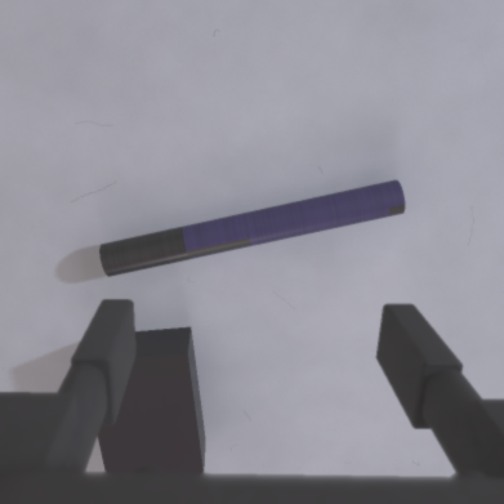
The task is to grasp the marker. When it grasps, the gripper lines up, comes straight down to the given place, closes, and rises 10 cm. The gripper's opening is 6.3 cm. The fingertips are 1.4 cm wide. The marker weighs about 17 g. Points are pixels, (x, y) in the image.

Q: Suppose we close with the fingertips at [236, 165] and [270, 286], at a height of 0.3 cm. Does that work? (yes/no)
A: yes
